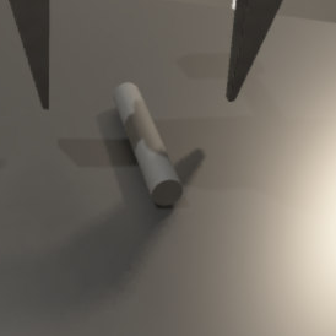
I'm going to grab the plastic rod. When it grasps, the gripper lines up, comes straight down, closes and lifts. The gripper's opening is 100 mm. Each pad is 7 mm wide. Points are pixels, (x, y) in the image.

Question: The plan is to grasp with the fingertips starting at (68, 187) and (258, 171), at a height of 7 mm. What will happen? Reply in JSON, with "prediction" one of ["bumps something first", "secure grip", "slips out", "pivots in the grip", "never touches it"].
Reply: {"prediction": "secure grip"}
